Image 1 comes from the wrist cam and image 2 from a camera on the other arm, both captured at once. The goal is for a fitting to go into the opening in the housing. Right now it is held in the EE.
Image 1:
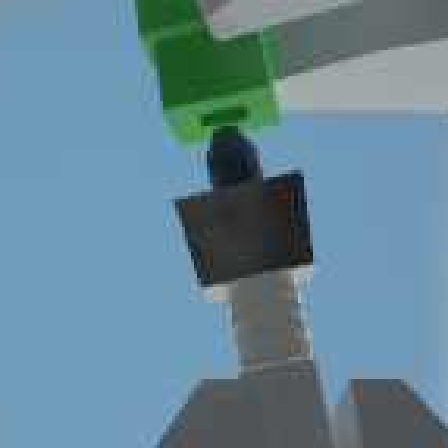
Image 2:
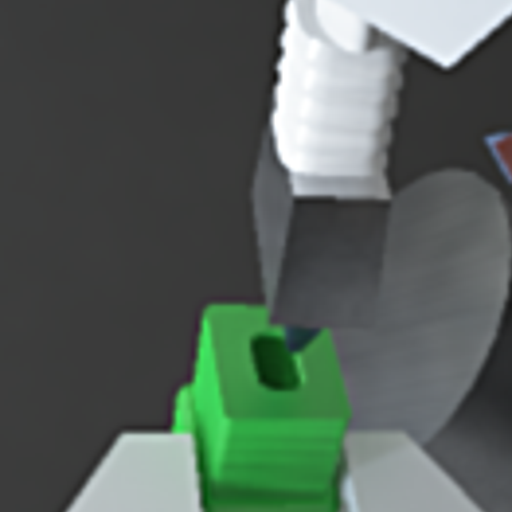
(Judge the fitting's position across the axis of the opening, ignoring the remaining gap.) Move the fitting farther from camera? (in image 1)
Yes

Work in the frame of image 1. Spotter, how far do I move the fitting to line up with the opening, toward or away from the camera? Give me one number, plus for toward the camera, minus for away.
-1 mm

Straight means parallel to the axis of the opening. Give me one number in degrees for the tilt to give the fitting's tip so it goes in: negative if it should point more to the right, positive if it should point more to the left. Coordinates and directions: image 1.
-3°

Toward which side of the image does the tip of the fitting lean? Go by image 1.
Left

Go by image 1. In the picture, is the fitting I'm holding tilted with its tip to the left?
Yes

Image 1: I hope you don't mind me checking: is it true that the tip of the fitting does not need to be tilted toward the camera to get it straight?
Yes
